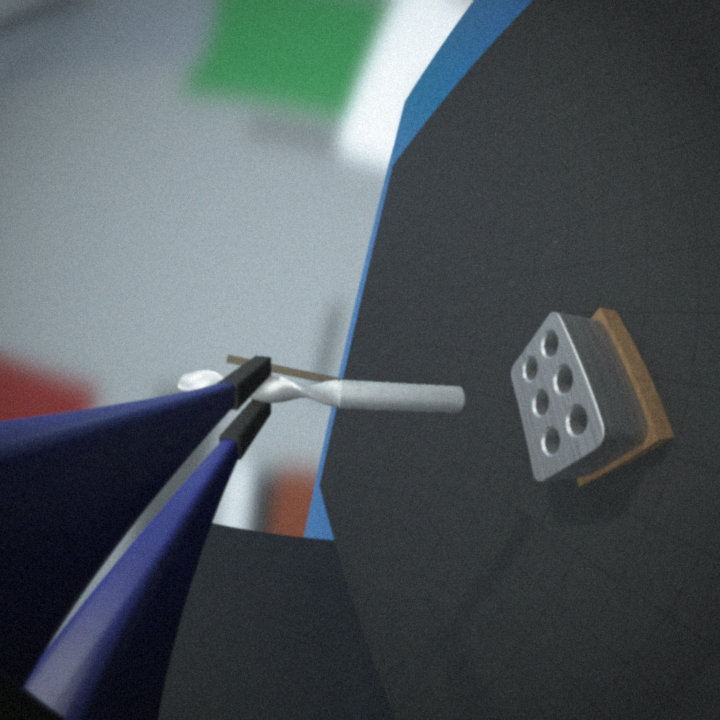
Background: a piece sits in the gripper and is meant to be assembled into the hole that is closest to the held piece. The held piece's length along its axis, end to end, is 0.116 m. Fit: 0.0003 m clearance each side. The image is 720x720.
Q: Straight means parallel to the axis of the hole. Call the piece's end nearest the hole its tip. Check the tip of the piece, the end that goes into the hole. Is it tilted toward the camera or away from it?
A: Away from it
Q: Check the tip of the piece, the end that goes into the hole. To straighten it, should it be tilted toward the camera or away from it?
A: Toward the camera
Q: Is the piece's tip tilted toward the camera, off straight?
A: No.
